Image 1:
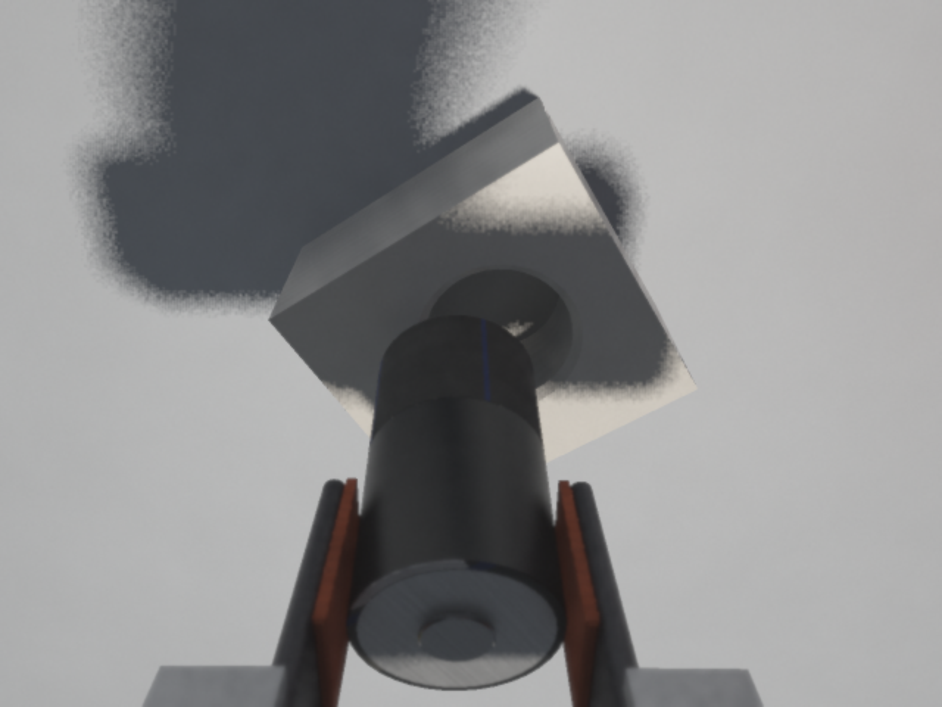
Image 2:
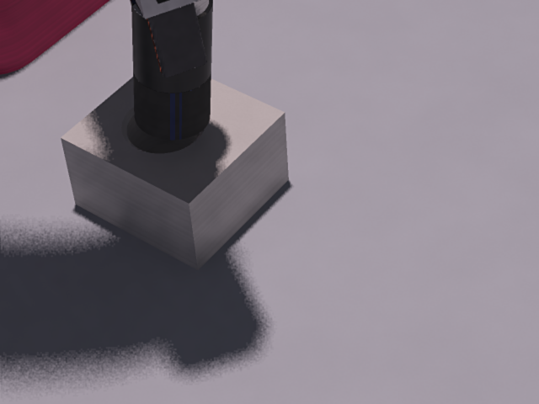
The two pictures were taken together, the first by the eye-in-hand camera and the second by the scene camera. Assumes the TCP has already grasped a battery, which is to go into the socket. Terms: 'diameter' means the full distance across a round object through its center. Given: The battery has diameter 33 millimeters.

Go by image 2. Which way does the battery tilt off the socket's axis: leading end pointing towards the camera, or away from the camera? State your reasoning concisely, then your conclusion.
Leading end at (172, 115)
20 mm back along its center line: (172, 79)
If it were straight, that would be at (167, 81)
The difference has a component of 0.9 px away from the camera
At about 1.53 px/mm, that's 0.9 / 1.53 = 0.6 mm
Its back end leans asin(0.6 / 20) = 2° that way, so its leading end points towards the camera
=> towards
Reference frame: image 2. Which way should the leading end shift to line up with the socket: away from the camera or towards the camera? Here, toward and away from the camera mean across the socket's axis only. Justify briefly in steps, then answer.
Image 2: leading end at (172, 115), socket at (163, 124)
Image 1: leading end at (456, 378), socket at (499, 341)
Let g be the gap along the axis, d the offset away from image 2's camera, and s the offset to the right in image 2
s ≈ 4.3 mm
In image 2 it looks 3.1 mm out along the axis: 0.74 g + 0.67 d = 3.1
In image 1 it looks -9.9 mm across the axis (right is positive): 0.95 d - 0.32 s = -9.9
Solving: g = 12.3 mm, d = -9.0 mm
=> away
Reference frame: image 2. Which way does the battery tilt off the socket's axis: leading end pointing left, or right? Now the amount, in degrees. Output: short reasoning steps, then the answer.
Leading end at (172, 115)
20 mm back along its center line: (172, 79)
If it were straight, that would be at (167, 81)
The difference has a component of 5.0 px right
At about 2.36 px/mm, that's 5.0 / 2.36 = 2.1 mm
Its back end leans asin(2.1 / 20) = 6° that way, so its leading end points left
=> 6 deg left
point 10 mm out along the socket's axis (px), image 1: (501, 364)
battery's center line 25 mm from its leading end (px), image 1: (456, 461)
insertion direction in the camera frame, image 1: [-0.01, -0.50, 0.86]
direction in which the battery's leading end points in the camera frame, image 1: [-0.02, -0.59, 0.80]
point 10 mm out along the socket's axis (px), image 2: (161, 107)
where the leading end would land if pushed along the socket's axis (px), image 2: (175, 136)
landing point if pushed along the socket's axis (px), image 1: (456, 349)
